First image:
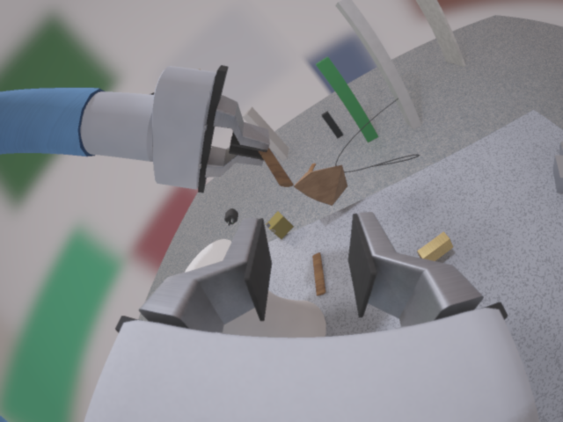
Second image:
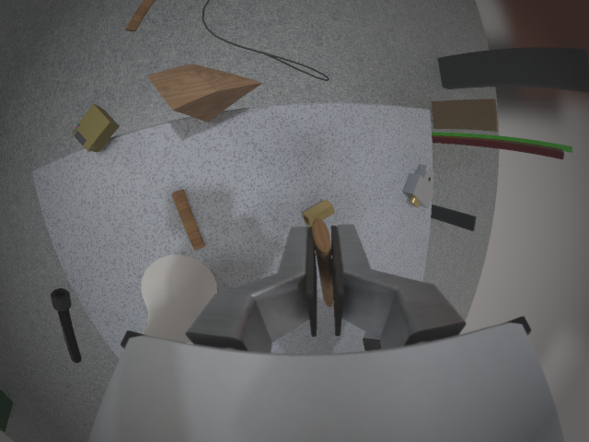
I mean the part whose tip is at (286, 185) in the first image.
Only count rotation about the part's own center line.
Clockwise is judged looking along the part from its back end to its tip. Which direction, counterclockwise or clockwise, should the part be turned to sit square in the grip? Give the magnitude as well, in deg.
clockwise, 11°

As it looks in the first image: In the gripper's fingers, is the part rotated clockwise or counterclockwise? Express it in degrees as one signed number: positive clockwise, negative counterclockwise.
11
